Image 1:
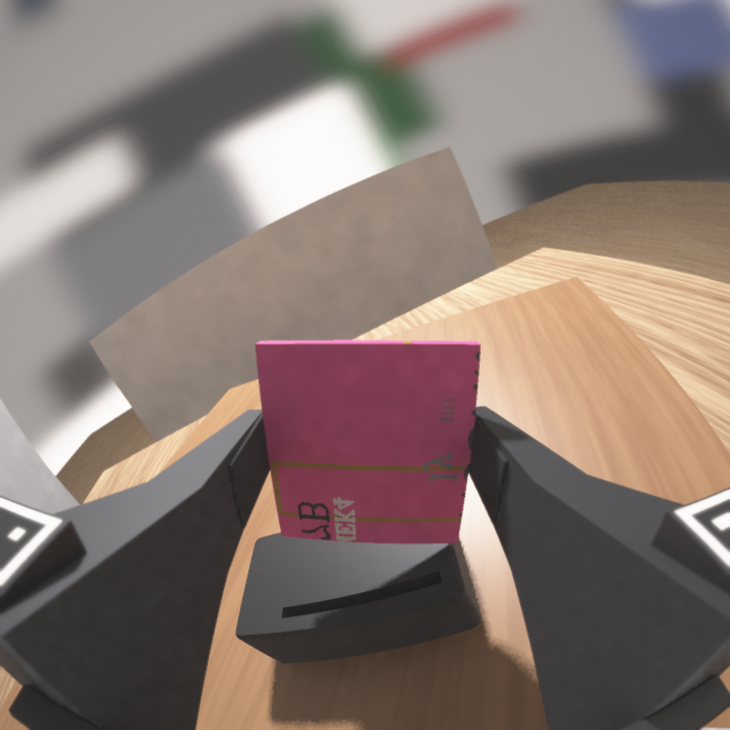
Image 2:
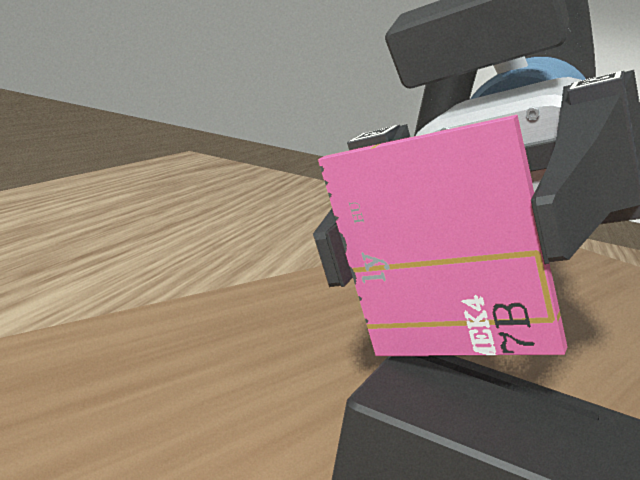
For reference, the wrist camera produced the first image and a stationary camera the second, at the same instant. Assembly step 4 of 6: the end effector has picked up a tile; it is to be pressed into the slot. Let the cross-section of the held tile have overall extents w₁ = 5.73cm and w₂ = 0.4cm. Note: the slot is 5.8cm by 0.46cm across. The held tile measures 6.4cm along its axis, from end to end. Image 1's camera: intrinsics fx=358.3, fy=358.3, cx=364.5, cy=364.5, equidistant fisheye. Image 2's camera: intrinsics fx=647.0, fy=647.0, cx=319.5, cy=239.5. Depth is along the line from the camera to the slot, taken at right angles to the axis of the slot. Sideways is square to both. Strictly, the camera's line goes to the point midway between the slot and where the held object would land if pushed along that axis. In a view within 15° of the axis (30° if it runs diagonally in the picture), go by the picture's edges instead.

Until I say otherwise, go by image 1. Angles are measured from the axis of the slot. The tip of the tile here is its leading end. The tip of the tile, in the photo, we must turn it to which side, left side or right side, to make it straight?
right
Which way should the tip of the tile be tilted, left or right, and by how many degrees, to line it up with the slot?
Right, 25 degrees
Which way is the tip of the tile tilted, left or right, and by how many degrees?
Left, 25 degrees
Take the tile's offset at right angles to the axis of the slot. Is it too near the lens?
No
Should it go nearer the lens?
Yes
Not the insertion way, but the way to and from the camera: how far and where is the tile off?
6 mm too far from the camera
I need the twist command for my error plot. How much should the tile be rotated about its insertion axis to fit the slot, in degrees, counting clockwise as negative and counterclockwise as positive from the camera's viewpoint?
5°
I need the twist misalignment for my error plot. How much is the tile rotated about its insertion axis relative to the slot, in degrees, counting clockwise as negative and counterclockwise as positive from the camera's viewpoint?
-5°
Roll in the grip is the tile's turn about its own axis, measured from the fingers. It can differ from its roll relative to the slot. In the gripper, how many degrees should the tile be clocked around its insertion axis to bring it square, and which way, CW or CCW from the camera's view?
5° CCW
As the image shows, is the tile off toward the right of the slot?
Yes
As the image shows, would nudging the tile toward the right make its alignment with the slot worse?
Yes
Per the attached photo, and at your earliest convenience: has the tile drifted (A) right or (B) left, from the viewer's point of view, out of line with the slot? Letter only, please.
A
